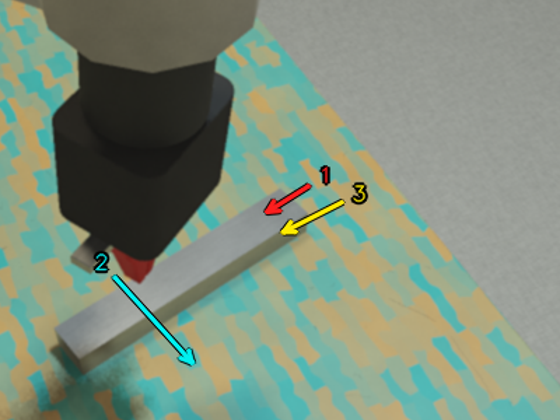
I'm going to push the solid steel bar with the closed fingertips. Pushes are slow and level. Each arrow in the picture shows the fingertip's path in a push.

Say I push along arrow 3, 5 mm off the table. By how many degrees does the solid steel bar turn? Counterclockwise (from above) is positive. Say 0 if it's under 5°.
0
